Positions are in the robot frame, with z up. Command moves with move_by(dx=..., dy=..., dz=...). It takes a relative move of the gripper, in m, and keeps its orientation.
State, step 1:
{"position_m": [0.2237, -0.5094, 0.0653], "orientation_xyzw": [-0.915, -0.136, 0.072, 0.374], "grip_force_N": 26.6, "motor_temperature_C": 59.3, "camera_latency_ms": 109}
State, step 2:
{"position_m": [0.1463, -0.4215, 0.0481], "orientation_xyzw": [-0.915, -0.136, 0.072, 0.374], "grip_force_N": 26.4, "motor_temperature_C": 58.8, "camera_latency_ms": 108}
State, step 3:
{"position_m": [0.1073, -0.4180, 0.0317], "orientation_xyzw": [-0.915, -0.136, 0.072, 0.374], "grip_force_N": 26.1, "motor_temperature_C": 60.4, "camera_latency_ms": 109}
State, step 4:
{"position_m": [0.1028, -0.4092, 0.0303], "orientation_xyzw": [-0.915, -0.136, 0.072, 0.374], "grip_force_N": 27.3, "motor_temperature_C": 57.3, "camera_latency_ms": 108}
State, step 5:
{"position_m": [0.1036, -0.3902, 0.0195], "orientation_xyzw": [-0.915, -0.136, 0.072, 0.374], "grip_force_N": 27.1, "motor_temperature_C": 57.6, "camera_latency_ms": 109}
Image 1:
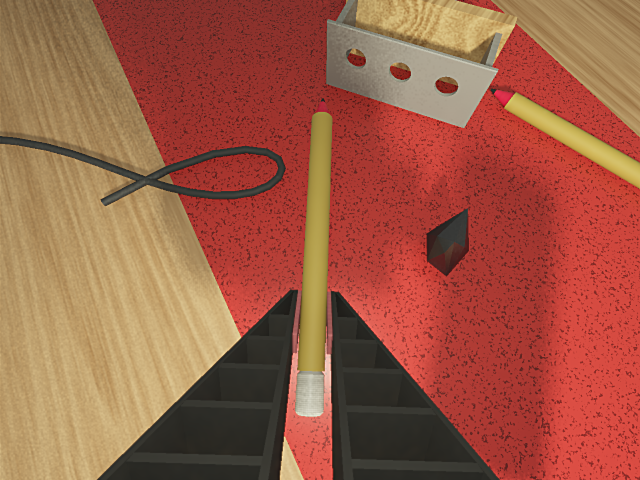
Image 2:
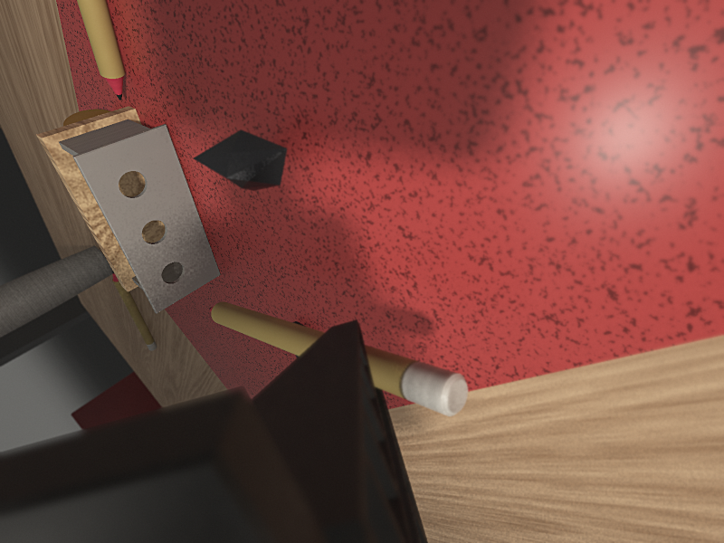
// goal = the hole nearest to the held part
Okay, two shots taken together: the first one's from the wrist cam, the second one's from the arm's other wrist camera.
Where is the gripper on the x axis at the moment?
0.1036 m
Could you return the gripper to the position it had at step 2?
move_by(dx=0.0427, dy=-0.0313, dz=0.0286)
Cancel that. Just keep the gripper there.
move_by(dx=0.0000, dy=0.0000, dz=0.0000)
